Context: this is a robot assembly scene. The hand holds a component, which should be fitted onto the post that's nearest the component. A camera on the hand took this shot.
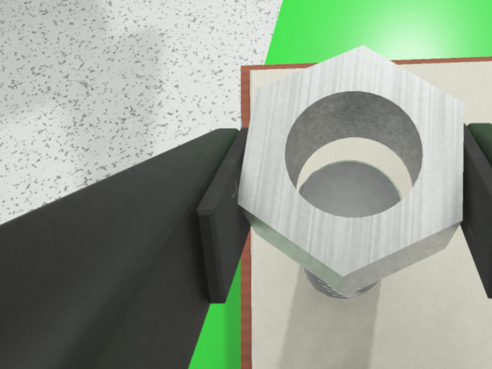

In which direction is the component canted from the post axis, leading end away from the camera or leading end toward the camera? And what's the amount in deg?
Away, 0.6°
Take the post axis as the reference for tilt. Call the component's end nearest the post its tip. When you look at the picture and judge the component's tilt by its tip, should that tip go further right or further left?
The tip should go further left.
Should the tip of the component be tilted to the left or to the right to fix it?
The tip should be tilted to the left.
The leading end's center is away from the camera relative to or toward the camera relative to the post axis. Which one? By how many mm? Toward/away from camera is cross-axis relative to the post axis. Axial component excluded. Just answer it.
Away, 3 mm
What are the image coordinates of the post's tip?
[350, 209]
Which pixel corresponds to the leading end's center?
[354, 190]
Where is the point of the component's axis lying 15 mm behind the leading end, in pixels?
[353, 156]
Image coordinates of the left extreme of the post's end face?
[299, 201]
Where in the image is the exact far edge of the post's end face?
[357, 162]
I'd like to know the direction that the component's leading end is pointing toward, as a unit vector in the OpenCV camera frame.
[0.02, 0.37, 0.93]
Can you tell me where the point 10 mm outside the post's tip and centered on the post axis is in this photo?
[353, 190]
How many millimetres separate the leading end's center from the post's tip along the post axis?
1 mm
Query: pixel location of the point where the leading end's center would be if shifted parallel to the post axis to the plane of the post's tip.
[354, 192]
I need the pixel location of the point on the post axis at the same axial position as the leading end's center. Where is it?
[350, 207]
